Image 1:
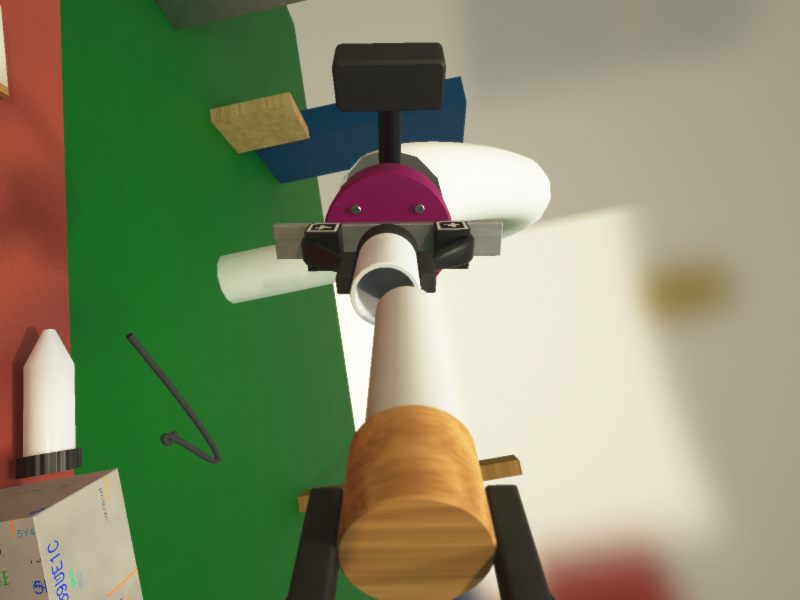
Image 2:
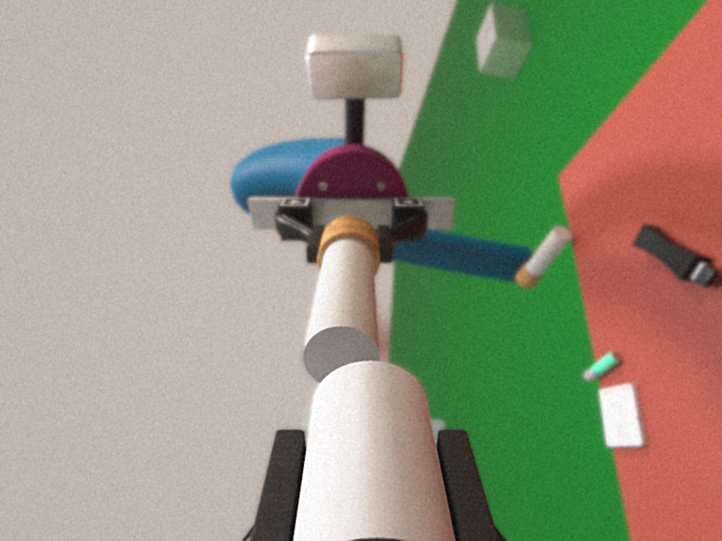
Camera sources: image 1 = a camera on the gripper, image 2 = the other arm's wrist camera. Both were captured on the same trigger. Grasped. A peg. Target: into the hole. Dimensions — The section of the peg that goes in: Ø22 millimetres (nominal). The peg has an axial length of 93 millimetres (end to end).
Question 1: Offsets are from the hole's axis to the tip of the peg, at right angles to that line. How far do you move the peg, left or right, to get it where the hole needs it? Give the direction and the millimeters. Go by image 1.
7.8 mm left

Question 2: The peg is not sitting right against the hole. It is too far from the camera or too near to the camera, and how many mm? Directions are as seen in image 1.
Too near to the camera, by 0.6 mm.

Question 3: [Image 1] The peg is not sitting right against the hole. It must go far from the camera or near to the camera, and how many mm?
Far from the camera, by 0.6 mm.
